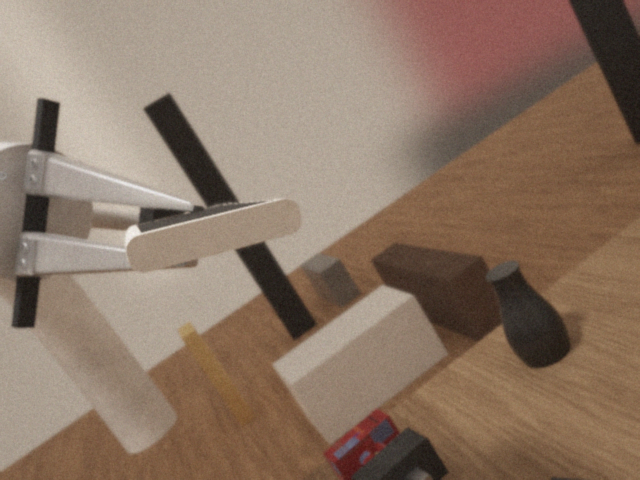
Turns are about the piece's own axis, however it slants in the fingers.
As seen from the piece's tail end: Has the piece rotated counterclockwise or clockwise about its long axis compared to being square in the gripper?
Clockwise
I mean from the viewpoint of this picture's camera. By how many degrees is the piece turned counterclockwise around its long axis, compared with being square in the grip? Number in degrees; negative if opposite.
21.0
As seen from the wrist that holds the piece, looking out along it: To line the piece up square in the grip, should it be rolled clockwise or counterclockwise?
Counterclockwise
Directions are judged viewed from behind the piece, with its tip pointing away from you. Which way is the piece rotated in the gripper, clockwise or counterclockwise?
Clockwise
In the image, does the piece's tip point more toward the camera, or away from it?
Toward
